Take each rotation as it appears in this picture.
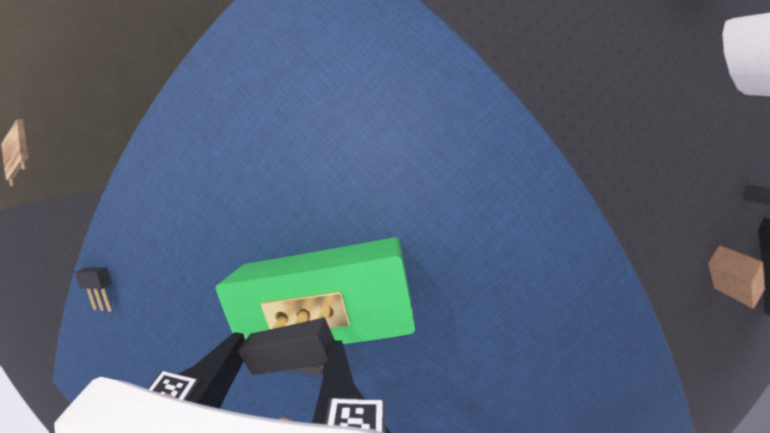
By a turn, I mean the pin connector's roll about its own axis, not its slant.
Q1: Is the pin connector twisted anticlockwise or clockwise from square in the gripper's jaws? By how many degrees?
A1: 17.9° anticlockwise
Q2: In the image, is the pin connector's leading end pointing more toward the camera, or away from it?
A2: away
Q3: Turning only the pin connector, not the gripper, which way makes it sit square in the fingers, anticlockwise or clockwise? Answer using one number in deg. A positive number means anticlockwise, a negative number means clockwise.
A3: -17.9
